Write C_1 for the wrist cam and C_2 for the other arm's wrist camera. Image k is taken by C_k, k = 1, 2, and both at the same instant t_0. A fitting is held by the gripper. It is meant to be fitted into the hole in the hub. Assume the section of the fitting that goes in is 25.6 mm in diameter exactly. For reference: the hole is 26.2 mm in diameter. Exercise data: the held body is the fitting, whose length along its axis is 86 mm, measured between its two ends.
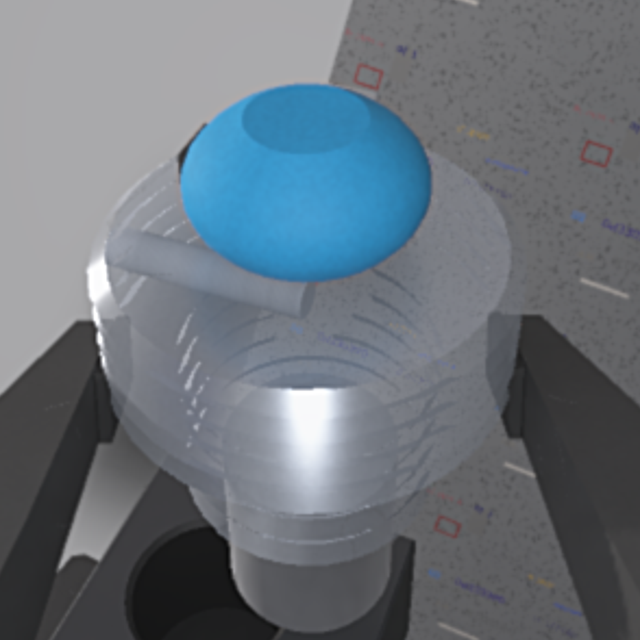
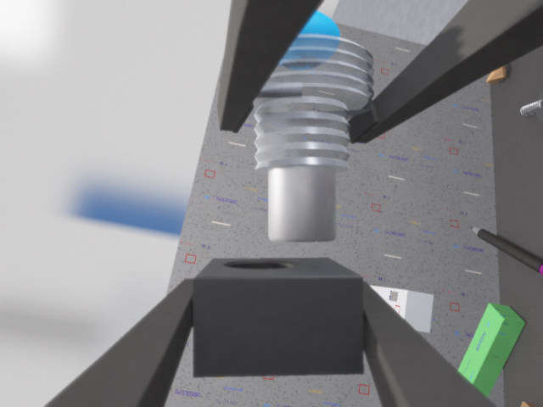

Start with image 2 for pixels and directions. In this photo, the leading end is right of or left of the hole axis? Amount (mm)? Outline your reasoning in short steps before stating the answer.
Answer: Leading end at [302, 240], hole at [262, 264]
Gap along the axis ≈ 8.2 mm
Pushed straight in, it lands at [302, 261]
Its miss has a component of 40.4 px right
Scale that way ≈ 2.7 px/mm
Offset = 40.4 / 2.7 = 15.0 mm
Final answer: 15.0 mm right

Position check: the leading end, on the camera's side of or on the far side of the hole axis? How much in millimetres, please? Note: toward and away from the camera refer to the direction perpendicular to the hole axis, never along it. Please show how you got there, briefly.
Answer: Image 2: leading end at [302, 240], hole at [262, 264]
Image 1: leading end at [311, 560], hole at [210, 591]
Let g be the gap along the axis, d the offset away from image 2's camera, and s the offset to the right in image 2
s ≈ 15.0 mm
In image 2 it looks 8.9 mm out along the axis: 0.99 g + 0.12 d - 0.01 s = 8.9
In image 1 it looks 2.1 mm out along the axis: 0.53 g + 0.68 d - 0.5 s = 2.1
Solving: g = 8.2 mm, d = 7.7 mm
Final answer: 7.7 mm to the far side
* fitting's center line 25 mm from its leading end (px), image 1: [310, 460]
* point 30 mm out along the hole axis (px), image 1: [197, 475]
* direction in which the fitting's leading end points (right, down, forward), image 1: [0.02, 0.83, 0.56]
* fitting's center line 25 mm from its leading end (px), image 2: [301, 174]
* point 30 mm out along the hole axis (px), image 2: [261, 181]
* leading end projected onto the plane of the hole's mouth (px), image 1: [311, 589]

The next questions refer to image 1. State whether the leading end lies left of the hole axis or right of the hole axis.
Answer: right

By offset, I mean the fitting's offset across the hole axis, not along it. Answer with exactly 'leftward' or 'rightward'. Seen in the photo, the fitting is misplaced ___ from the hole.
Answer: rightward
